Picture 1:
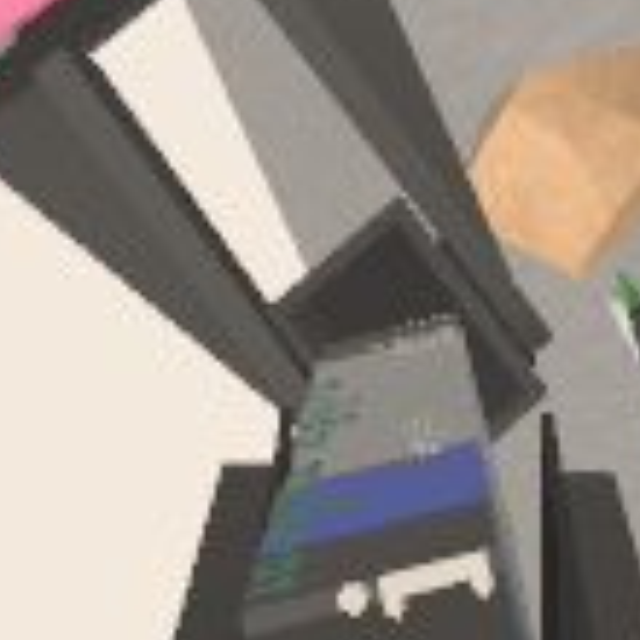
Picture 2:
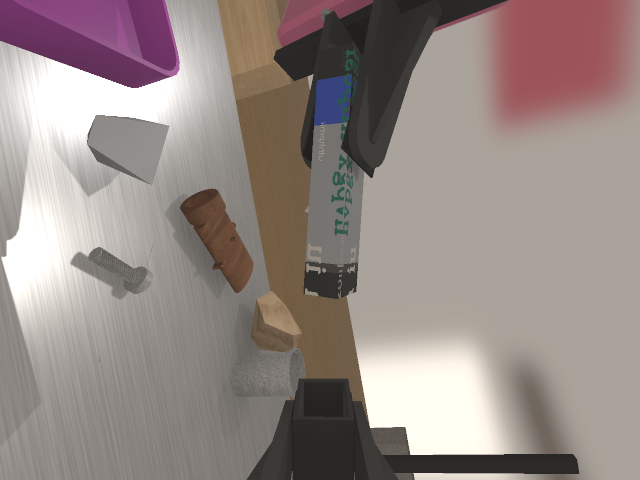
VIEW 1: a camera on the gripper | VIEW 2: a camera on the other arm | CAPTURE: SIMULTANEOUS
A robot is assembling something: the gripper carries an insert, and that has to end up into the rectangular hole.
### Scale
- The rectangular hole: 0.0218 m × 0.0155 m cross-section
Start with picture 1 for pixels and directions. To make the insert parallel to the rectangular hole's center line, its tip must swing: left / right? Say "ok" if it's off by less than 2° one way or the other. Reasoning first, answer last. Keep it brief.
Tip at [416, 438]
50 mm back along its center line: [417, 594]
If it were straight, that would be at [422, 520]
The difference has a component of 6.1 px left
At about 15.34 px/mm, that's 6.1 / 15.34 = 0.4 mm
Its tail end leans asin(0.4 / 50) = 0° that way
=> ok
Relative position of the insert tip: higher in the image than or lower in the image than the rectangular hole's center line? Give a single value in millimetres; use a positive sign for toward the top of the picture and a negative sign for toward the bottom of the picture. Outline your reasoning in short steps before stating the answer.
Tip at [416, 438], rectangular hole at [405, 350]
Gap along the axis ≈ 36.6 mm
Pushed straight in, it lands at [414, 403]
Its miss has a component of 52.8 px toward the bottom of the picture
Scale that way ≈ 9.96 px/mm
Offset = 52.8 / 9.96 = 5.3 mm
=> -5.3
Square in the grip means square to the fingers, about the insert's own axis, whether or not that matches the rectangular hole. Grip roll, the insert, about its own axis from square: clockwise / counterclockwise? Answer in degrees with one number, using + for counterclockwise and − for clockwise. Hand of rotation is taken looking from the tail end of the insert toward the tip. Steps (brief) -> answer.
Across its tip, its midline runs from [348, 456] to [485, 421]
Square in the fingers, that would run from [346, 436] to [487, 440]
So it's rolled about 14° counterclockwise
=> 14
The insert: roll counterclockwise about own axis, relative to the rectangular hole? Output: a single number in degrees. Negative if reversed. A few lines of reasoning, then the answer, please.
Across its tip, its midline runs from [348, 456] to [485, 421]
Matched to the rectangular hole, that would run from [362, 486] to [470, 391]
So it's rolled about 25° clockwise
=> -25
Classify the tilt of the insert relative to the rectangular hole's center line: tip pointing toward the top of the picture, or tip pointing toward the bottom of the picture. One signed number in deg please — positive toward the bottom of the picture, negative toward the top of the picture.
-5
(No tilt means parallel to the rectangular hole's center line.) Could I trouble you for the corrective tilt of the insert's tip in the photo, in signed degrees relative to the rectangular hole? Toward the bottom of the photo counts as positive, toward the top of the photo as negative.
+5°
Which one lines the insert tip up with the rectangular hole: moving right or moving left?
left
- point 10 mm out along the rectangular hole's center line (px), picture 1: [405, 356]
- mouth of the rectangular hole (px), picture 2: [323, 396]
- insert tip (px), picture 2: [331, 292]
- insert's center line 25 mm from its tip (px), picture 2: [335, 224]
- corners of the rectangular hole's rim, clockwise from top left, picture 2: [303, 380], [343, 381], [347, 416], [299, 415]
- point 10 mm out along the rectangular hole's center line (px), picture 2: [323, 369]
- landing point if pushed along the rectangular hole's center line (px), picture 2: [330, 389]
